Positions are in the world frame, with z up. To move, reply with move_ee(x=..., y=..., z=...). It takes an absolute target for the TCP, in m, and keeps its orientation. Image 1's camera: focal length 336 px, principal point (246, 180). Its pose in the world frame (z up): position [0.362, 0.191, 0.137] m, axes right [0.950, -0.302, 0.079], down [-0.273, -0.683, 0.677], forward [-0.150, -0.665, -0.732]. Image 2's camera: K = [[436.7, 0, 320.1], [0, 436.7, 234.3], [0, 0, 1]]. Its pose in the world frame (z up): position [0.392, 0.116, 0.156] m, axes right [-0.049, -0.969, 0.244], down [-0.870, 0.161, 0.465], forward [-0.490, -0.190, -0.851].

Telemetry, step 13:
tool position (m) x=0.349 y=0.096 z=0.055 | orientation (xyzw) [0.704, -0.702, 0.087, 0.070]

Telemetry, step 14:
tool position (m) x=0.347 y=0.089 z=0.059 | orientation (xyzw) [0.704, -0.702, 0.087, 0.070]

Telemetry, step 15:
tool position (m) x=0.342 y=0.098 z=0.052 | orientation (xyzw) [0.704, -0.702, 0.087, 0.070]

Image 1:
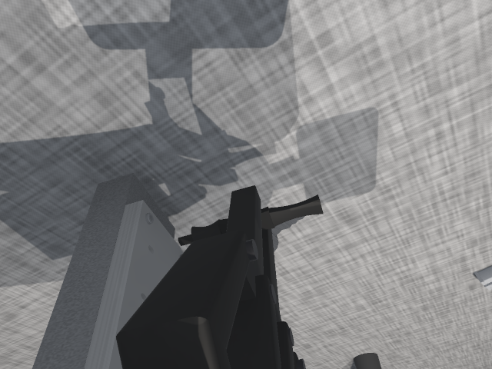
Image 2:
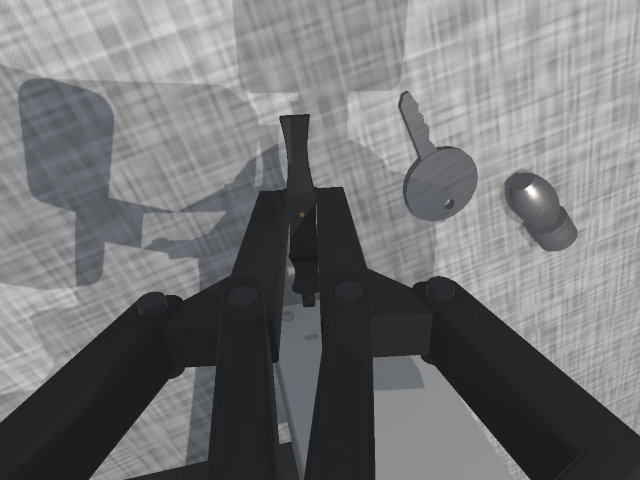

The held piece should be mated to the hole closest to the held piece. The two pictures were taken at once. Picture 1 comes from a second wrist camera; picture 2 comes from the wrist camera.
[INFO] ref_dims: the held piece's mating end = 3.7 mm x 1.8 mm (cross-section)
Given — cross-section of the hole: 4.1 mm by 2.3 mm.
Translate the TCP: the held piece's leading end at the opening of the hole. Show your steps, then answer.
Now at x=0.342 y=0.098 z=0.052
Move by x=-0.012 y=0.000 z=0.000
x: 0.342 - 0.012 = 0.330
y: 0.098 + 0.000 = 0.098
z: 0.052 + 0.000 = 0.052
Final answer: move_ee(x=0.330, y=0.098, z=0.052)
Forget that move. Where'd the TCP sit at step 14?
x=0.347 y=0.089 z=0.059
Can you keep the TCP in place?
move_ee(x=0.342, y=0.098, z=0.052)
